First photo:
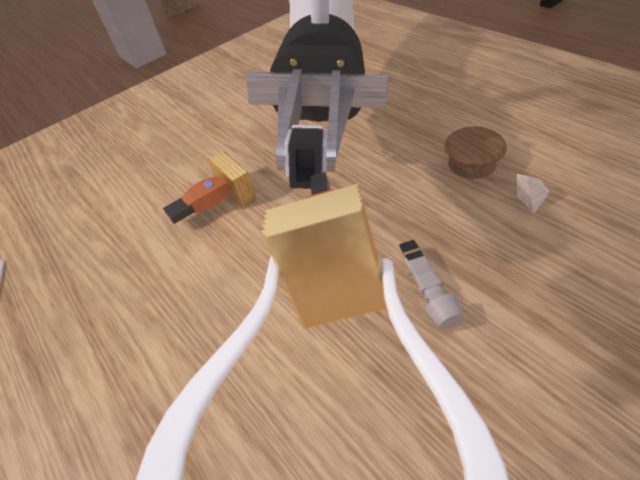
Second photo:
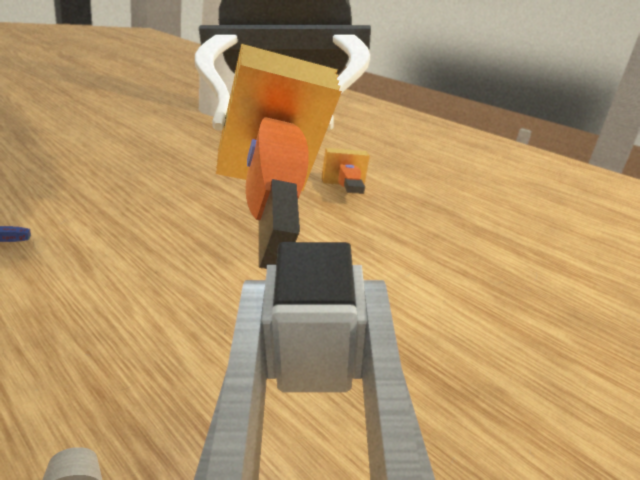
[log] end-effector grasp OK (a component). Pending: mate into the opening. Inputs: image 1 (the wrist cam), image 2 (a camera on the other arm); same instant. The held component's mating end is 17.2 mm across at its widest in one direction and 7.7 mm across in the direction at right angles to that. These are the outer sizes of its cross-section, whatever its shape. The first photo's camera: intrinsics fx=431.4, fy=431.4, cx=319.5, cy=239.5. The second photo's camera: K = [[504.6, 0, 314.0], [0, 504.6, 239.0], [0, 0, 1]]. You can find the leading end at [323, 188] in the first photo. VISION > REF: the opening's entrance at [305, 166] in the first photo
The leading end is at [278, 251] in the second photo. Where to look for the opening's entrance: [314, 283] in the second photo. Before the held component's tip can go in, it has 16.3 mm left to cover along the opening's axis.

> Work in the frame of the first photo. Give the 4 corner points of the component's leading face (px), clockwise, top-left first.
[311, 176], [325, 171], [334, 200], [320, 204]
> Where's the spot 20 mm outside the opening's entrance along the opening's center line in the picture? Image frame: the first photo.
[302, 185]
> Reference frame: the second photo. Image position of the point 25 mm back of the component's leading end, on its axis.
[276, 193]
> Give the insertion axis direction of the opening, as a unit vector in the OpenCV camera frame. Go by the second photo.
[0.00, 0.63, -0.78]
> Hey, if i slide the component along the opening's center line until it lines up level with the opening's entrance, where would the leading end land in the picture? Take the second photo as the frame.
[275, 292]
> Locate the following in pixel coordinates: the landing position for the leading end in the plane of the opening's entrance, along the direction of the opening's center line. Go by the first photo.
[324, 172]
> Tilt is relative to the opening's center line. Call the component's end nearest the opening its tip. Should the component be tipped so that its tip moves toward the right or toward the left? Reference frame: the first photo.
Its tip should move toward the right.
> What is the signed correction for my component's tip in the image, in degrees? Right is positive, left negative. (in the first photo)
3°
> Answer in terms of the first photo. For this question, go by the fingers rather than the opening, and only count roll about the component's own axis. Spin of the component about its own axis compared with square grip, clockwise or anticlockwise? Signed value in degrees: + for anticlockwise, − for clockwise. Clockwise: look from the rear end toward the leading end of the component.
18
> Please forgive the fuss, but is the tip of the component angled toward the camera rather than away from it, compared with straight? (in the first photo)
No
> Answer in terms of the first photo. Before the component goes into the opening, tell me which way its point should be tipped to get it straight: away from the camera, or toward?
Toward
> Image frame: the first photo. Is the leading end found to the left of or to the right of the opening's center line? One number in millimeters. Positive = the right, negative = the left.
10.4
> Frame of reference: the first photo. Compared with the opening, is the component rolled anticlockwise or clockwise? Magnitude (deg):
18° anticlockwise
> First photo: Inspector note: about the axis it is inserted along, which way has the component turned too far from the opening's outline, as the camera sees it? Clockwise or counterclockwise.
counterclockwise
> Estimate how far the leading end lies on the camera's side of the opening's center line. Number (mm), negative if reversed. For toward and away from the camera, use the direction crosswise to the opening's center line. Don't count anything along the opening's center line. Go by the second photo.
-3.8
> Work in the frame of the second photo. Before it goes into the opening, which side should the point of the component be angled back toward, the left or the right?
It should be angled back toward the left.
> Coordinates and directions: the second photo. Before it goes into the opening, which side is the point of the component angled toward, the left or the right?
It's angled toward the right.
